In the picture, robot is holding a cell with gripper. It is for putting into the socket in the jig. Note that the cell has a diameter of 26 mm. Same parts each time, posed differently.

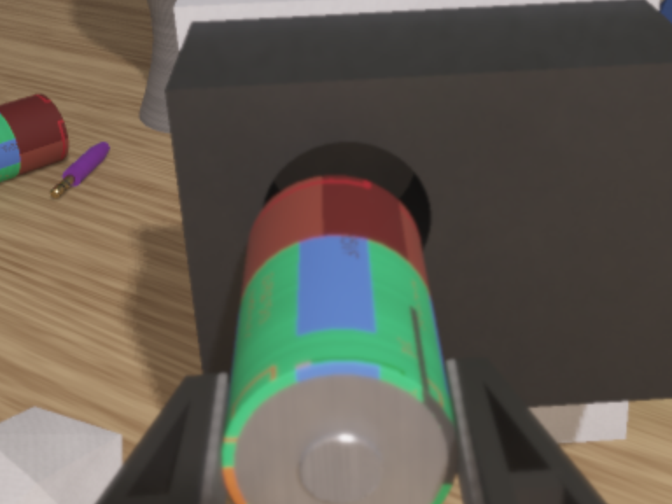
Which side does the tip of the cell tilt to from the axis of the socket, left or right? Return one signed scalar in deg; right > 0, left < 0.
0.0
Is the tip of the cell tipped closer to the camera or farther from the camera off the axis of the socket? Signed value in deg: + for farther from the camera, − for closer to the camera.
0.0
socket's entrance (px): (346, 221)
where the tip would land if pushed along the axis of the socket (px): (333, 221)
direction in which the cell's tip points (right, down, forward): [-0.05, -0.45, 0.89]
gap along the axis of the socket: 11.1 mm

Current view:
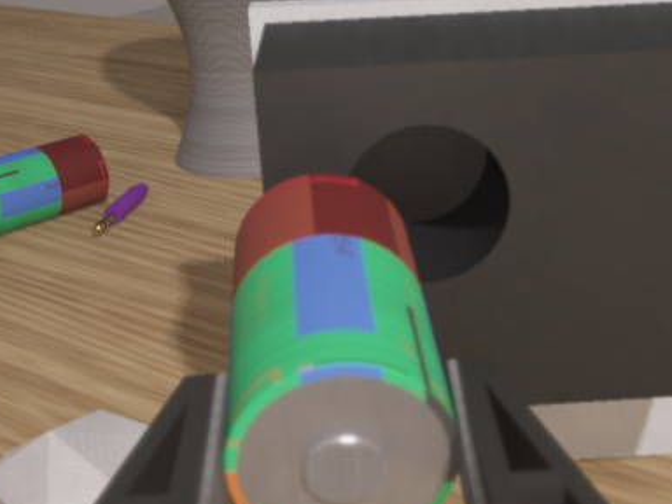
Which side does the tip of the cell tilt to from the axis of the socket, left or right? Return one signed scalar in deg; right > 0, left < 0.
-2.2
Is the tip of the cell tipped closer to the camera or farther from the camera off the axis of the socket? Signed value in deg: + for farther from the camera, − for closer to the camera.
-5.2
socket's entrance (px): (426, 205)
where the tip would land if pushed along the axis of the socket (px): (321, 220)
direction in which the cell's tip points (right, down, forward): [-0.09, -0.45, 0.89]
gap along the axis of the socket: 13.0 mm

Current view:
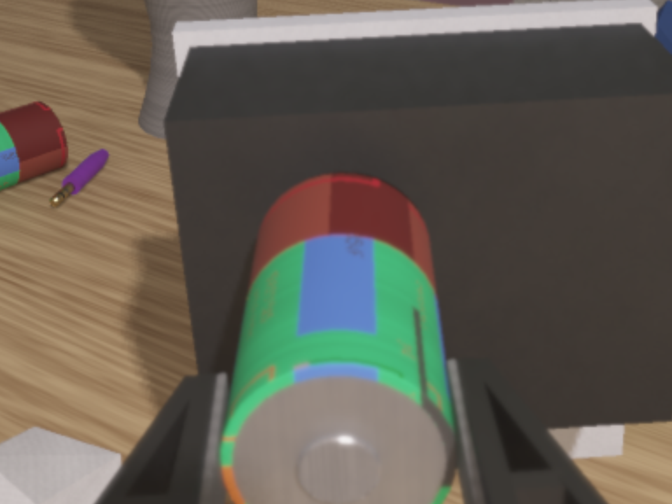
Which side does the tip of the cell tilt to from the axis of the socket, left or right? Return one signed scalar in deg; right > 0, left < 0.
1.8
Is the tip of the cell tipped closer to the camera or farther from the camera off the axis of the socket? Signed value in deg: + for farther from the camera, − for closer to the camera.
0.0
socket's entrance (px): (344, 249)
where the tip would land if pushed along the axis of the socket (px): (341, 221)
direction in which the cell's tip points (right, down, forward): [-0.02, -0.45, 0.89]
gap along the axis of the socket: 10.3 mm

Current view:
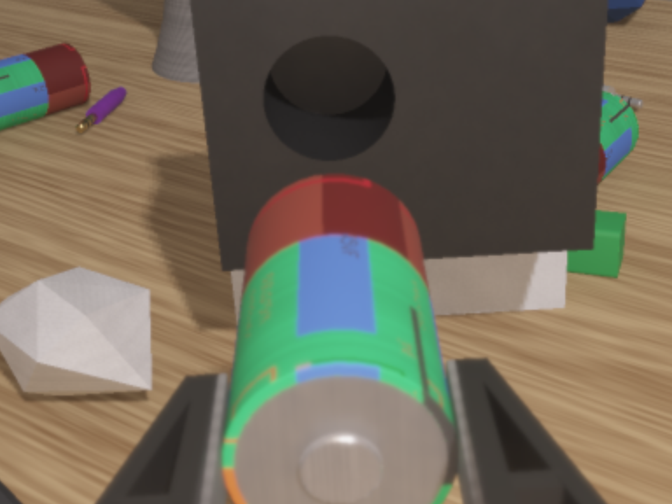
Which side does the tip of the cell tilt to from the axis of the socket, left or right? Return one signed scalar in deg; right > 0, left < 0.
0.0
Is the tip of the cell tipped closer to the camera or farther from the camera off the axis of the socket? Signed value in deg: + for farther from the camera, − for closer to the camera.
0.0
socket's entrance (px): (329, 100)
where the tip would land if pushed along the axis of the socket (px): (329, 100)
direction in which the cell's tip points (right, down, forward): [-0.05, -0.45, 0.89]
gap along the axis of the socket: 67.3 mm

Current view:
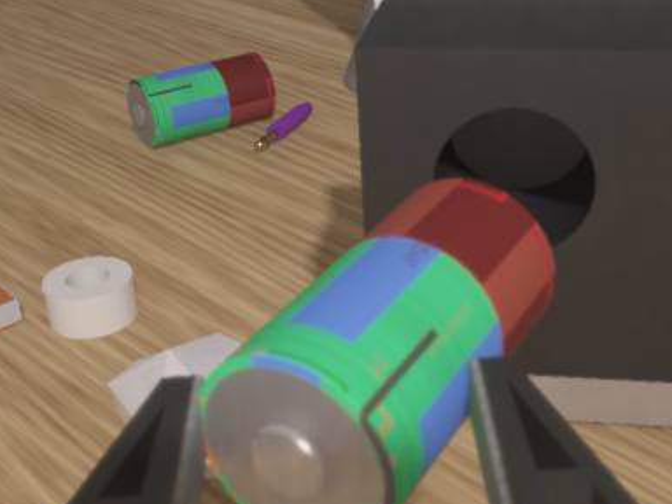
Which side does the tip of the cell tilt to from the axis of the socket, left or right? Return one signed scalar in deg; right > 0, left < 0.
19.0
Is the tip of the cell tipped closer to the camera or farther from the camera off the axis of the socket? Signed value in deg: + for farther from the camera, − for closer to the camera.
-2.4
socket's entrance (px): (513, 184)
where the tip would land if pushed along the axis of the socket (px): (484, 181)
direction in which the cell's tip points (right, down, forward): [0.47, -0.42, 0.78]
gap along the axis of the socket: 27.5 mm

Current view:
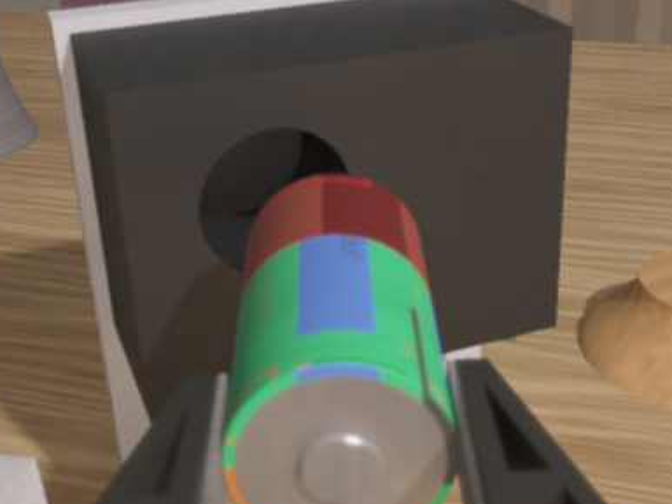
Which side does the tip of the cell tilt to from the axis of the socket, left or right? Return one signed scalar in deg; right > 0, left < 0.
19.3
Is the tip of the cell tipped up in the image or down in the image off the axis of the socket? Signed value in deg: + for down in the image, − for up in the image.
-1.2
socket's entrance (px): (277, 203)
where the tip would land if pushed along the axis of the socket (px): (282, 190)
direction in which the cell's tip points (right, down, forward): [-0.05, -0.45, 0.89]
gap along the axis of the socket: 25.3 mm

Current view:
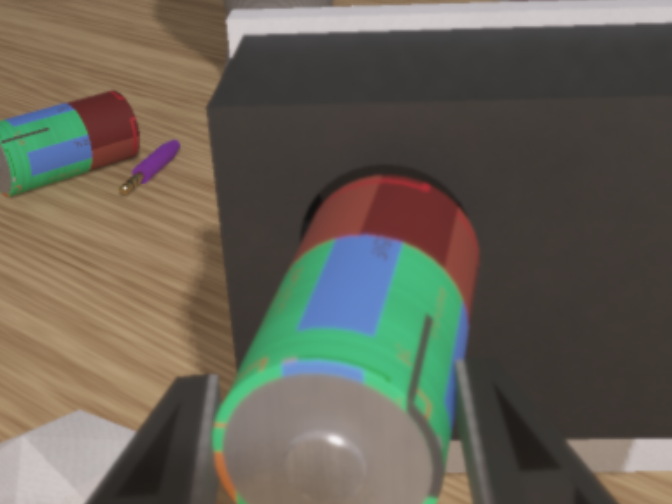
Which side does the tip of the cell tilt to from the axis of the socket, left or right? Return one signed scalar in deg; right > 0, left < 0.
7.1
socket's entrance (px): (386, 243)
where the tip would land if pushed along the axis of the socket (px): (393, 231)
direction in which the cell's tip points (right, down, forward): [0.16, -0.44, 0.88]
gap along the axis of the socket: 7.7 mm

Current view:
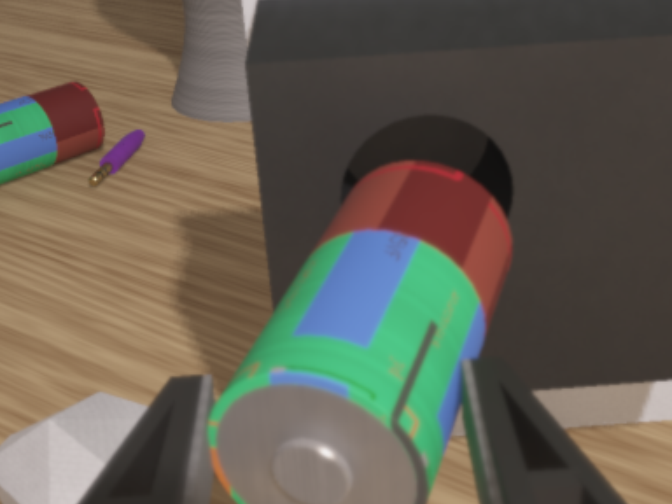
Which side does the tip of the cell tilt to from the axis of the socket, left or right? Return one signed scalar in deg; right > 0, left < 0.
19.9
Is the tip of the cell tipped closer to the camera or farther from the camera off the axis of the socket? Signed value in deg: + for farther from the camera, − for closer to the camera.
-0.9
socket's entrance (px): (427, 196)
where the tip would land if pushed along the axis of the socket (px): (419, 205)
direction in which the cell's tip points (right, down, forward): [0.28, -0.51, 0.81]
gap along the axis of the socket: 11.5 mm
